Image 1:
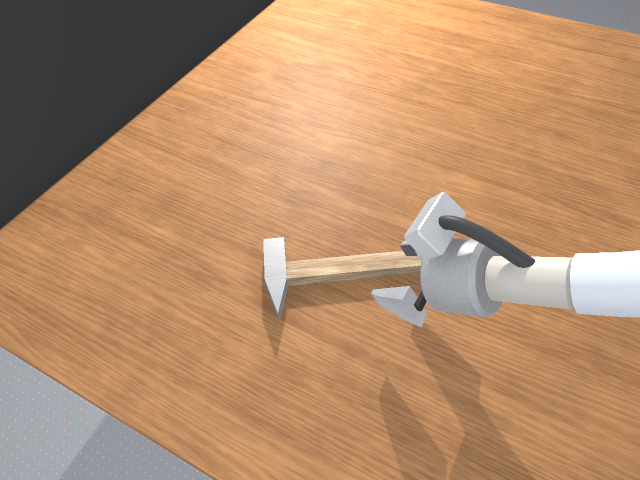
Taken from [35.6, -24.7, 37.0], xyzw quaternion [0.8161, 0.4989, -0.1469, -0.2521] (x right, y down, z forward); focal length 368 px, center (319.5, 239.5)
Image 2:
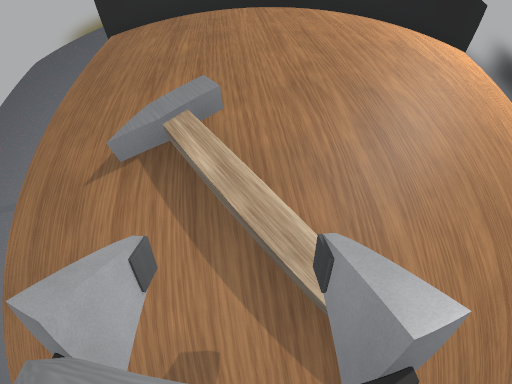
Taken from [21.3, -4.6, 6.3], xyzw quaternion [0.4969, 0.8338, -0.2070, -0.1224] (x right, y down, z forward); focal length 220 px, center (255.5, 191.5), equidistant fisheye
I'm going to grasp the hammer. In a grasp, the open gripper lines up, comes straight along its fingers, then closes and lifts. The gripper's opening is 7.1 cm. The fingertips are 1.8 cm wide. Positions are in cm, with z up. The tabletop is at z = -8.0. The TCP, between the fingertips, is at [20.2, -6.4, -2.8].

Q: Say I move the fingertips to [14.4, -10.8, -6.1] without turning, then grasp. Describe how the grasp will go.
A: It slips out of the fingers as they lift.

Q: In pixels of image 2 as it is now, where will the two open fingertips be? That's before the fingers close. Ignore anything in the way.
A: [176, 163] and [275, 159]

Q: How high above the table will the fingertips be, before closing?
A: 1.9 cm

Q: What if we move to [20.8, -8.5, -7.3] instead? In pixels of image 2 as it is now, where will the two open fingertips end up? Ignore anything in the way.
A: [154, 259] and [261, 261]
